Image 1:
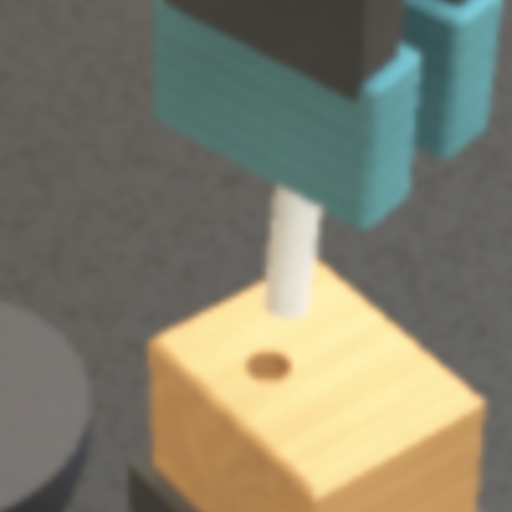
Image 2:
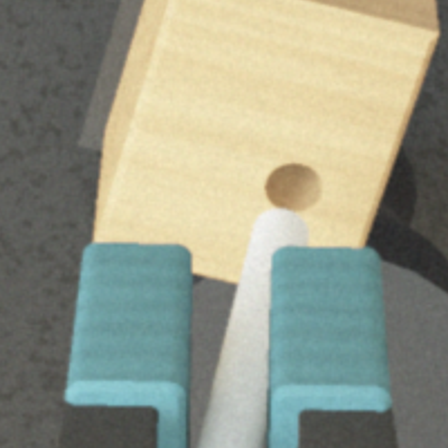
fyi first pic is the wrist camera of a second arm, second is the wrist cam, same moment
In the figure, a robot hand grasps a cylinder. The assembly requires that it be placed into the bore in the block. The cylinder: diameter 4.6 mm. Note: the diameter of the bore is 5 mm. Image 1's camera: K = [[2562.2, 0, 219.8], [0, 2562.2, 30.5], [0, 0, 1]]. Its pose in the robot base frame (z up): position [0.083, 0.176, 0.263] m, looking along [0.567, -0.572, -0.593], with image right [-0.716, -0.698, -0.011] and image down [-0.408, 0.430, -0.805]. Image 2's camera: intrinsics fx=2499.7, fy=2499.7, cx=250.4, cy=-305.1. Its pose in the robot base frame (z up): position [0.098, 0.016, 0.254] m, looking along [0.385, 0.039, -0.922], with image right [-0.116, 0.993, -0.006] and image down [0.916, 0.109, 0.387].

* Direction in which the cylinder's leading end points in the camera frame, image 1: [-0.08, 0.86, 0.50]
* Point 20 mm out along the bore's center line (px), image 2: (296, 333)
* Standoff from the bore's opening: 9 mm
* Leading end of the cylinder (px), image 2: (281, 232)
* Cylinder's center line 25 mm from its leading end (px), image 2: (233, 429)
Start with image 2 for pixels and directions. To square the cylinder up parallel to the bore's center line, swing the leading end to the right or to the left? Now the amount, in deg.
Left, 8°
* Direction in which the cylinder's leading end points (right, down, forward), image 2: [0.15, -0.38, 0.91]
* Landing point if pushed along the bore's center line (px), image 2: (280, 174)
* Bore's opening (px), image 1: (268, 366)
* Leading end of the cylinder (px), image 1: (285, 305)
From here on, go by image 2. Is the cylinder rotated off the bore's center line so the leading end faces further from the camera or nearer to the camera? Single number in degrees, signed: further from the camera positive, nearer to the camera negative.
1
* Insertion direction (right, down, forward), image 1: [0.01, 0.81, 0.59]
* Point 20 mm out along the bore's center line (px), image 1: (268, 222)
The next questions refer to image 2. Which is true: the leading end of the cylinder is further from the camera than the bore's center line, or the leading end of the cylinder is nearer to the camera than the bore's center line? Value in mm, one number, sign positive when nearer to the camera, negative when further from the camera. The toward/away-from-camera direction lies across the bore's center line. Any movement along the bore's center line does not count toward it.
1
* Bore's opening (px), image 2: (293, 187)
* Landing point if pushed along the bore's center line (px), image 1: (285, 365)
